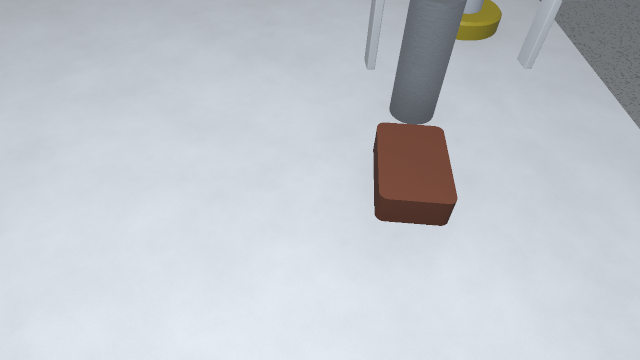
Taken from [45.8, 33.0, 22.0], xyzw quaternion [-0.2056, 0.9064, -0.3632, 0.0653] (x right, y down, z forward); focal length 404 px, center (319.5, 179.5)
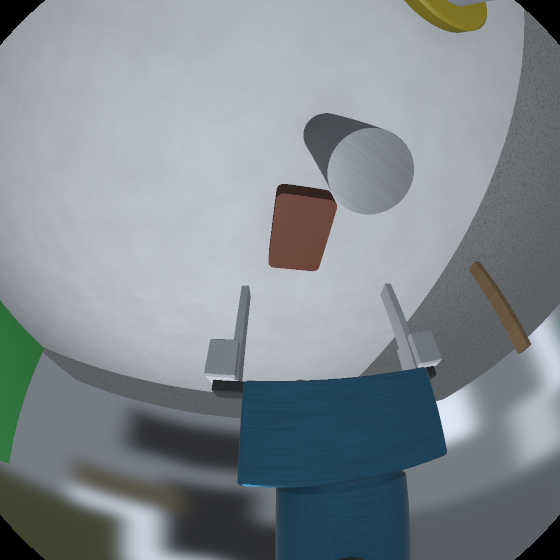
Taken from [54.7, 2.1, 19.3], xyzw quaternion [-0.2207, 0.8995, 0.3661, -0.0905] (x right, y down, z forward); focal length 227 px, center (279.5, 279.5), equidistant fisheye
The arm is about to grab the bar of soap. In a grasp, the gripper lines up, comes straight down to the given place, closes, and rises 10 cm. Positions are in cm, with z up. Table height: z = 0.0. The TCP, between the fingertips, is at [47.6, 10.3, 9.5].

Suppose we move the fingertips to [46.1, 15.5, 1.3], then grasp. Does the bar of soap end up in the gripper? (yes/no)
no
